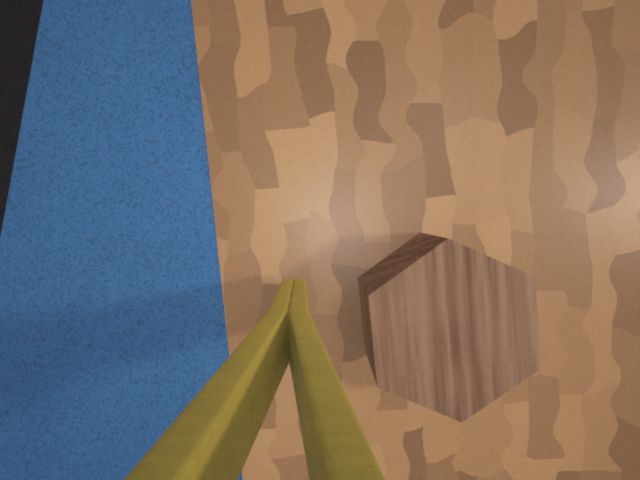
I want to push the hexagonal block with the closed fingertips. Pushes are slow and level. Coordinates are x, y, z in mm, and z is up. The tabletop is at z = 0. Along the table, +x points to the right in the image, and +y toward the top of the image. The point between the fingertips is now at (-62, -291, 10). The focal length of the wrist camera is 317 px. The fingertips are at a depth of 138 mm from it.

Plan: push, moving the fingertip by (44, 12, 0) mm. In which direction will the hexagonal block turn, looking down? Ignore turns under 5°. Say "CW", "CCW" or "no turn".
CW
